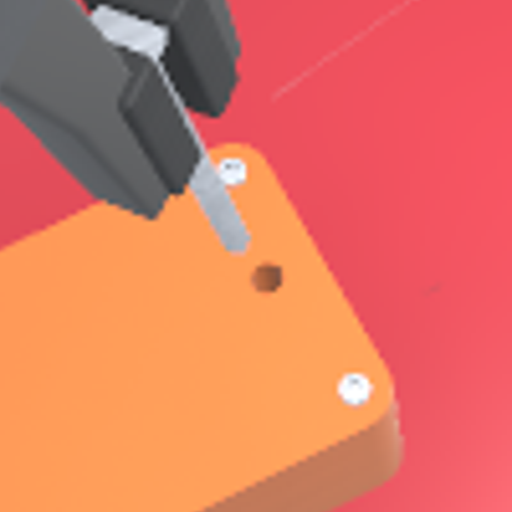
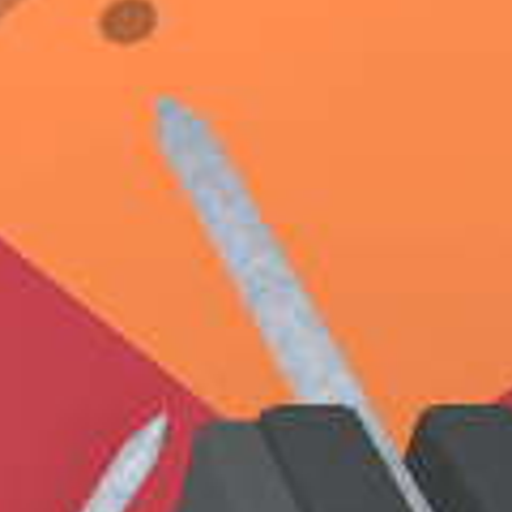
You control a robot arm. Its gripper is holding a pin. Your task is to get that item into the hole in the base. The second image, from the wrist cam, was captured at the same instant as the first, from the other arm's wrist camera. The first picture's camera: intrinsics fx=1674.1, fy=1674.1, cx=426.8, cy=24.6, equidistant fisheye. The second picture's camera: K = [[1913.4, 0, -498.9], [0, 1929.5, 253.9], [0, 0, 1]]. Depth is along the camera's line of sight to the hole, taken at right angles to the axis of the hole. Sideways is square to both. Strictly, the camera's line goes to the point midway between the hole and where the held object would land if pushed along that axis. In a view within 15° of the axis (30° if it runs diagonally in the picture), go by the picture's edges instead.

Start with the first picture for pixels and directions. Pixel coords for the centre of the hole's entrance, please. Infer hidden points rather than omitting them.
[266, 277]
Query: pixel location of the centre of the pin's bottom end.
[243, 252]
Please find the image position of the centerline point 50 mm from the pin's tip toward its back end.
[166, 112]
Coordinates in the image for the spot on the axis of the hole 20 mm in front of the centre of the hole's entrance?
[248, 215]
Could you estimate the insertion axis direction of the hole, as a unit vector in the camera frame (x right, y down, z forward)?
[0.04, 0.56, 0.83]
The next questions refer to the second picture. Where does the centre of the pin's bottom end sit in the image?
[162, 98]
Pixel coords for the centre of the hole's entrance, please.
[129, 22]
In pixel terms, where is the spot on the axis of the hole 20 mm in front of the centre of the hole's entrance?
[160, 142]
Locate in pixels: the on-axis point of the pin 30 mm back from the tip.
[279, 307]
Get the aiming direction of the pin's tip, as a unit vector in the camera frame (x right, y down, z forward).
[0.00, -0.57, 0.82]
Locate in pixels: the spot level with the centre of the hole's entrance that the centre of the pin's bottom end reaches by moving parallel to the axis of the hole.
[145, 38]
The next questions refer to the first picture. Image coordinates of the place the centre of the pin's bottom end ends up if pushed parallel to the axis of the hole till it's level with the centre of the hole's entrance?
[253, 284]
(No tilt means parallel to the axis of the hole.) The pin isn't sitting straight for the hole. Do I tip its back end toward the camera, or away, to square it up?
Away
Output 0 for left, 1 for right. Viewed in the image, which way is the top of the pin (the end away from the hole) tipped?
0
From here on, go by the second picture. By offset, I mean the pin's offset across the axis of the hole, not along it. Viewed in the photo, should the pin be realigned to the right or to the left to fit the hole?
Left
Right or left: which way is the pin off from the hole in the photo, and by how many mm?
Right, 1.0 mm
